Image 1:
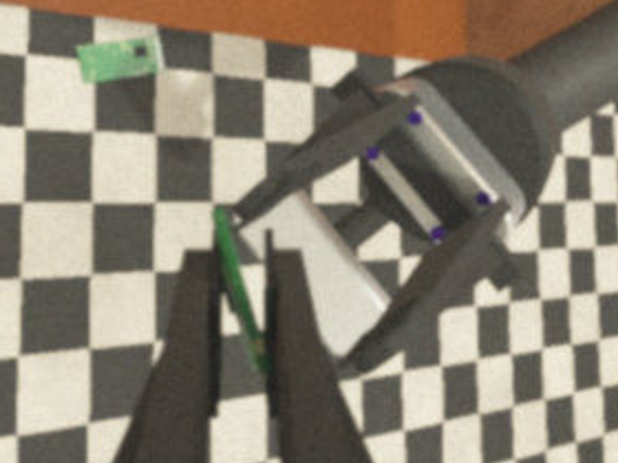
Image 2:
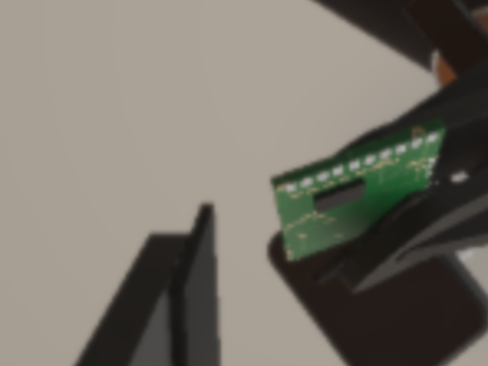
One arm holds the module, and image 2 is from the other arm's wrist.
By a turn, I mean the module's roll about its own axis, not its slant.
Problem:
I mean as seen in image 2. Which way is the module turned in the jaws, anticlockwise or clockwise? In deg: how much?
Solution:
17° clockwise
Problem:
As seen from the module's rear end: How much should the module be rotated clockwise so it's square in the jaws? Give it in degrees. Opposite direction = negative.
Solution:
17
